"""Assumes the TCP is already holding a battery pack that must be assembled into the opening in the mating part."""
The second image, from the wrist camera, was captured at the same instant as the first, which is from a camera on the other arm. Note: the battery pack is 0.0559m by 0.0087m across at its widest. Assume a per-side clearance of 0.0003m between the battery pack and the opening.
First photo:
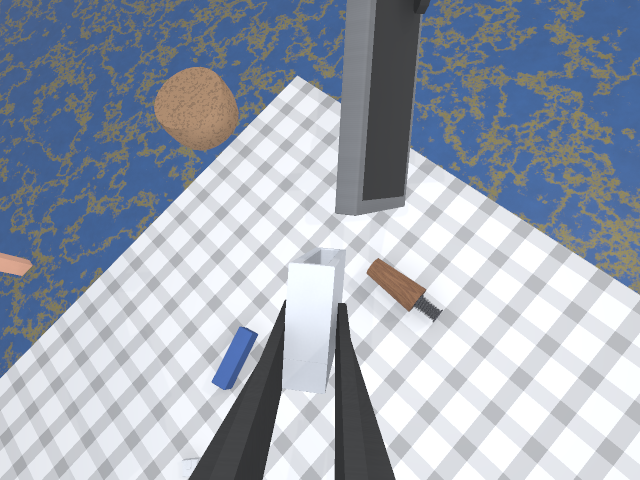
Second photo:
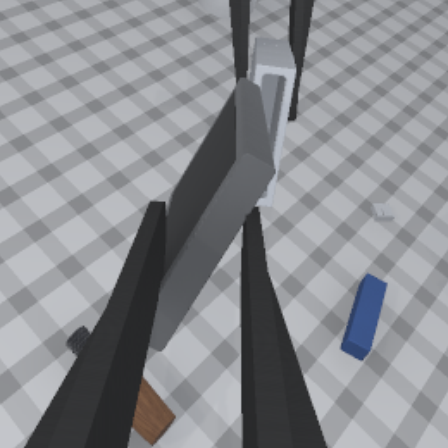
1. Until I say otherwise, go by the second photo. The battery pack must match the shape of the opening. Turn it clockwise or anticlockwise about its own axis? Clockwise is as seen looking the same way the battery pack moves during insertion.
anticlockwise

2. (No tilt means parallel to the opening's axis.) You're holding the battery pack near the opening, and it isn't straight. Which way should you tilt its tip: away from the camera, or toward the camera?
toward

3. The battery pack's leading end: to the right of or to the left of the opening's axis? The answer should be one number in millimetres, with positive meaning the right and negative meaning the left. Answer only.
-20.0

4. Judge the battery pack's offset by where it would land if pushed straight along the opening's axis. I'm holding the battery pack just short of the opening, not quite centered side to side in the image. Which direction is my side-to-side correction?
Rightward.

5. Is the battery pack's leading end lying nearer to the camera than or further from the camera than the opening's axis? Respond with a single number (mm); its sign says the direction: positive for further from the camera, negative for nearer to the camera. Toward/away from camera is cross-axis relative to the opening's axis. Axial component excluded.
-6.7

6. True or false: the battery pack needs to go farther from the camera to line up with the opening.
True

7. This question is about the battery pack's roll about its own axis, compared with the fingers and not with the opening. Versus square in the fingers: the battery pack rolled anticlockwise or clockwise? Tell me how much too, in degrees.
clockwise, 27 deg
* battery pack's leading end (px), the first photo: (374, 209)
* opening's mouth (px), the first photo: (323, 254)
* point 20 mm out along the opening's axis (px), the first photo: (326, 209)
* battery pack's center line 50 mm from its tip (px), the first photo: (384, 80)
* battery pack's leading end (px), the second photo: (214, 143)
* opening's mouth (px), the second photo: (264, 139)
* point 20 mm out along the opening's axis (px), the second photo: (265, 160)
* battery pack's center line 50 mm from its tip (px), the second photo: (208, 193)
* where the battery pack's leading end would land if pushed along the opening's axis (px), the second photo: (217, 121)
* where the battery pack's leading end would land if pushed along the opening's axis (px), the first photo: (370, 260)

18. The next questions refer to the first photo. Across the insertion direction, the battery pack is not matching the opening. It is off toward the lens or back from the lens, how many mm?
Toward the lens, 5.8 mm.

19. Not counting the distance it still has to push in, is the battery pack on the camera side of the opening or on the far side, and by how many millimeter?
On the camera side, 5.8 mm.
